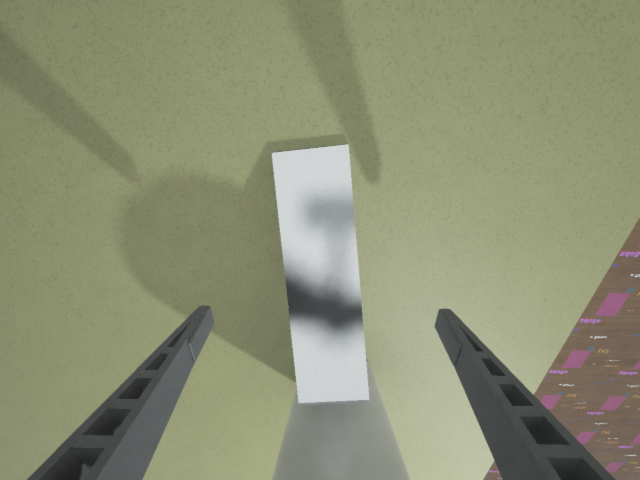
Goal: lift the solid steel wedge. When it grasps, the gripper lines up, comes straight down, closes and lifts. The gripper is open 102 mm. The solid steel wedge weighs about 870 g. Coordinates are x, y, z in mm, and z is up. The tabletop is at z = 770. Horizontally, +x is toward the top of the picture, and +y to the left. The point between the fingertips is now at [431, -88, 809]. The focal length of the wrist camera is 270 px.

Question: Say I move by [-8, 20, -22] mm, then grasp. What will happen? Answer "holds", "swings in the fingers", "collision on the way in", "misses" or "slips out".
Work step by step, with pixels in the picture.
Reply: Open fingertips: [193, 297] and [381, 299]
Their height above the table: 17 mm
Way in: clear.
The fingers overlap it by 20 mm from their tips.
Width at the pads: 35 mm
Once gripped, the pads press on it head-on.
Weight: about 870 g
Center of mass: [325, 297], 1 mm horizontally from the middle of where it's gripped
The pads can hold that.
Answer: holds

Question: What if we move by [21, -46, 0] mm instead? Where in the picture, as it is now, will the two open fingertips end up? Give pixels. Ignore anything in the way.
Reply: [312, 277] and [559, 280]

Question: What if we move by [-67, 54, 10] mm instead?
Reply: [130, 418] and [317, 422]
